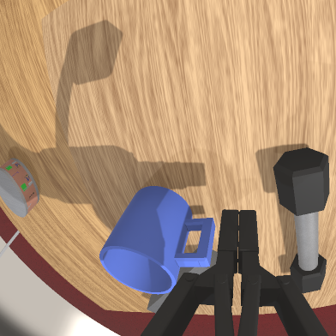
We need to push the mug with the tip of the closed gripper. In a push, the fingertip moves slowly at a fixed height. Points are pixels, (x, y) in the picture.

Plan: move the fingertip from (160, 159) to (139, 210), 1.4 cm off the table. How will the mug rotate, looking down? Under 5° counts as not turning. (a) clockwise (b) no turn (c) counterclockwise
c
